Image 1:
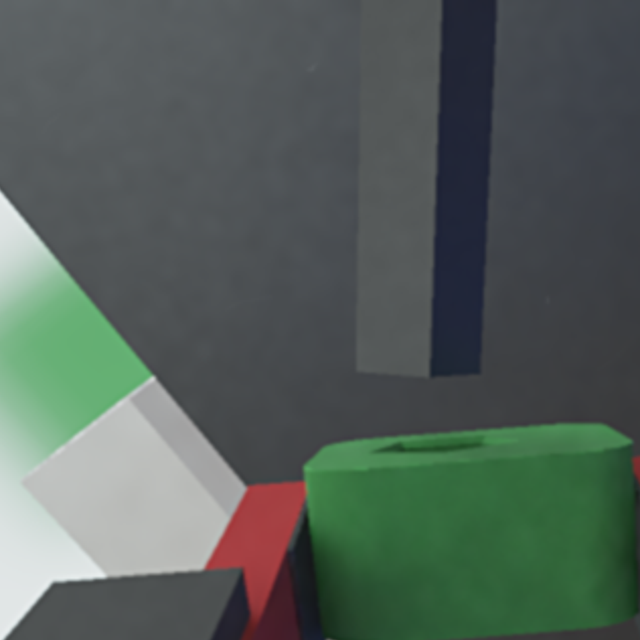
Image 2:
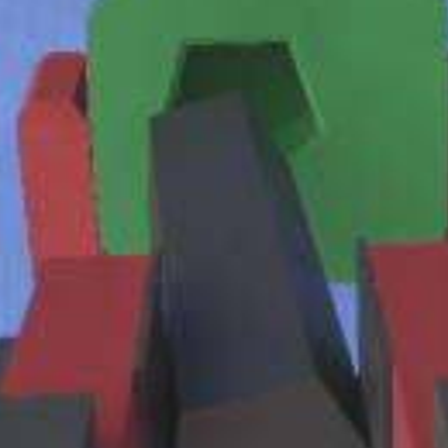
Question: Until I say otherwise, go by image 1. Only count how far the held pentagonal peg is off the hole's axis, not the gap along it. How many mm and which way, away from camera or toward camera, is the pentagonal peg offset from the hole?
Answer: 3.1 mm toward the camera.
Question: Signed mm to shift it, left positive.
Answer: -2.9 mm
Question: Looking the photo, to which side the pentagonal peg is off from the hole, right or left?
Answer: Left
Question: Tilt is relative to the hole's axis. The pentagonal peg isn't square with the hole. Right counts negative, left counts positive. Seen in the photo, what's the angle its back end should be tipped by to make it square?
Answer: 6.8°
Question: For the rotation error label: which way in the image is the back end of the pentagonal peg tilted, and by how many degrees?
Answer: Right, 6.8°
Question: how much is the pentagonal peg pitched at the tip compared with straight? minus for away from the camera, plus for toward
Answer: -3.0°
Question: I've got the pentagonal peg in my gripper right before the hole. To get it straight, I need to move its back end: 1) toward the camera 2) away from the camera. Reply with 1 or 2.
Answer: 2
